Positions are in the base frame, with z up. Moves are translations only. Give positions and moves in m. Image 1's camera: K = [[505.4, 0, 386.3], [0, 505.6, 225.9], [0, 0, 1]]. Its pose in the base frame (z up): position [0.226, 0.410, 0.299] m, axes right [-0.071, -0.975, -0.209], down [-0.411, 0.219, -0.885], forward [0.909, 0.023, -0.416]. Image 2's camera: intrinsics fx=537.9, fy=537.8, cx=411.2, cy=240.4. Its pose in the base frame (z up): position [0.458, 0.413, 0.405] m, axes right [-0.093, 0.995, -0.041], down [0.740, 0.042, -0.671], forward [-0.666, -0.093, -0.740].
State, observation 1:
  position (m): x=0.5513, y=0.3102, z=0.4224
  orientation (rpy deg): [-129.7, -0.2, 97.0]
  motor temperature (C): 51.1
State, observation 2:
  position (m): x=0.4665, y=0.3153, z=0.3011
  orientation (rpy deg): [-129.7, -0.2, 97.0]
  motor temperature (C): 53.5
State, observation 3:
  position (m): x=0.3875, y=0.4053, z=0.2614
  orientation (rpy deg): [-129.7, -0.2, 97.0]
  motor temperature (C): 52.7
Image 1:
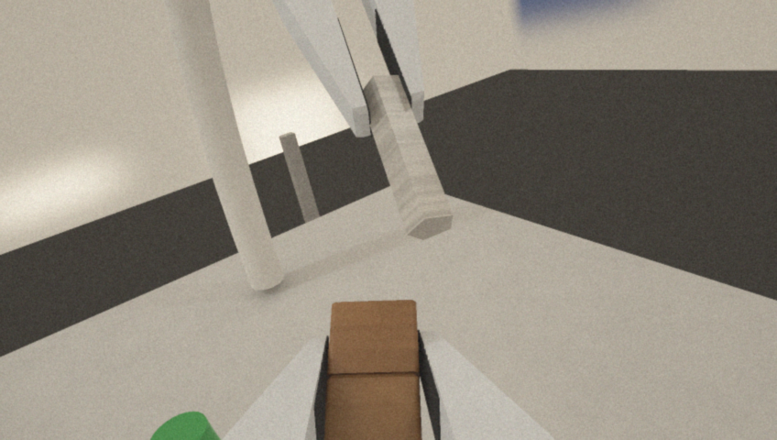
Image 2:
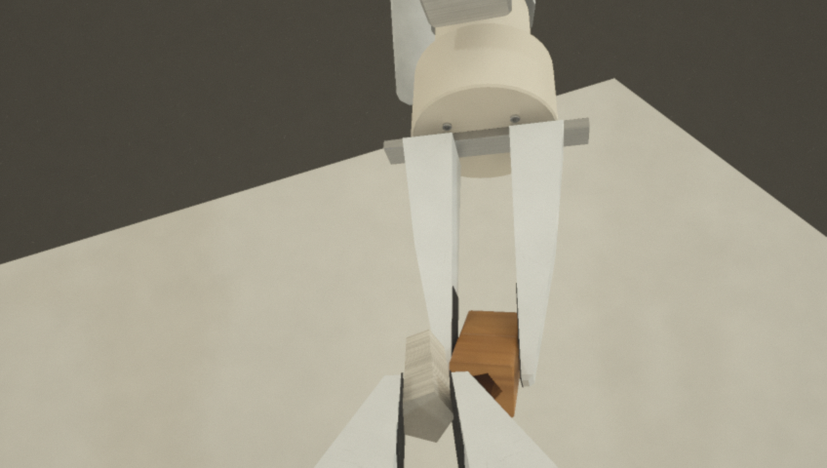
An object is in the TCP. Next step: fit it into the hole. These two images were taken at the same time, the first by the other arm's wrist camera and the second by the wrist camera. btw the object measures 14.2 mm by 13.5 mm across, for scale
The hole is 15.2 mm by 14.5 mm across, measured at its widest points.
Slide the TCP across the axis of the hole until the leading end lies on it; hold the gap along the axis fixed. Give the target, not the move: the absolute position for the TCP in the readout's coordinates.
x=0.4019, y=0.4251, z=0.2417

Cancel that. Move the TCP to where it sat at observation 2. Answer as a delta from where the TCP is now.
x=0.0790, y=-0.0900, z=0.0397
